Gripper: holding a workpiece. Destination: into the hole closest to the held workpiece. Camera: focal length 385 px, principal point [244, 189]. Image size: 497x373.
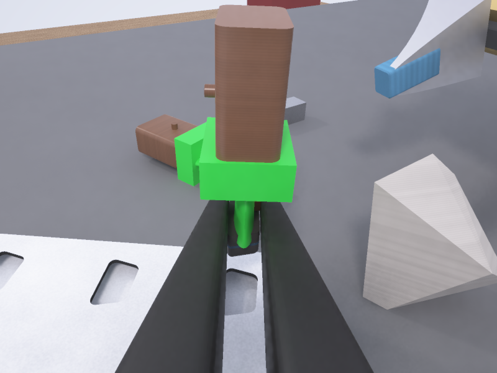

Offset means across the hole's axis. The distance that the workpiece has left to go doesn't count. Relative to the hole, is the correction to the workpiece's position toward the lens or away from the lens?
Toward the lens
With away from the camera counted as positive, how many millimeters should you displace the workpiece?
-5 mm
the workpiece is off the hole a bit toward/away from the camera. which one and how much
away, 5 mm
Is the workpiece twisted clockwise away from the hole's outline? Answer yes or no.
No
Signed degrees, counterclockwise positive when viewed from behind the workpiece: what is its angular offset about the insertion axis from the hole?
+5
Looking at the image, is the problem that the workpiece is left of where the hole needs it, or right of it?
It's right of it.
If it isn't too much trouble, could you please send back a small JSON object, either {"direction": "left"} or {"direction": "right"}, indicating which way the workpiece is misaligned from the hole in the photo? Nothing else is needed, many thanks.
{"direction": "right"}
